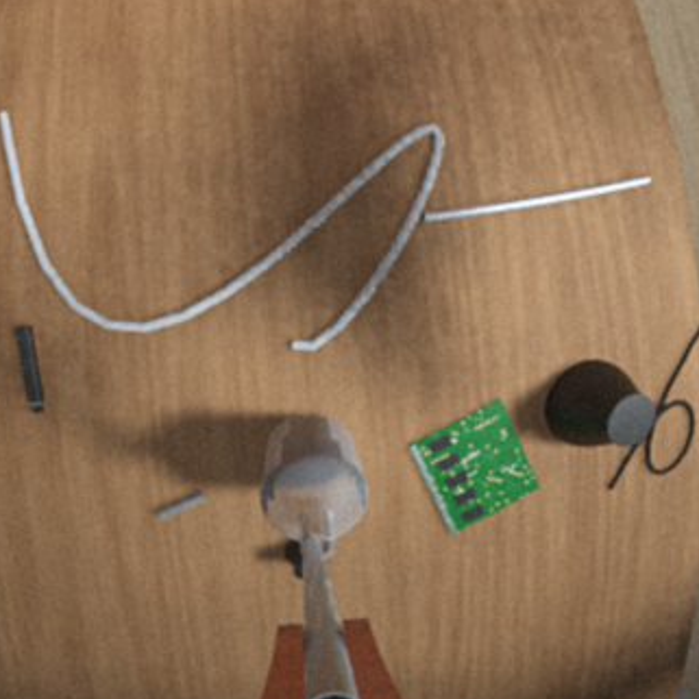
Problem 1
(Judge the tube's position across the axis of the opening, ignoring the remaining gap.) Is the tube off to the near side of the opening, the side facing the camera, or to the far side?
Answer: near
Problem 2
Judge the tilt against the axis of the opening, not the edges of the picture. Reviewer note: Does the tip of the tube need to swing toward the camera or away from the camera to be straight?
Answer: The tip needs to swing 18° toward the camera.
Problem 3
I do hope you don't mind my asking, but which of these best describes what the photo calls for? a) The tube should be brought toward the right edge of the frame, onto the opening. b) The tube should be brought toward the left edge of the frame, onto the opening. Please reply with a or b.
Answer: a
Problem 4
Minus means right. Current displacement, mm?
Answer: 2.4 mm
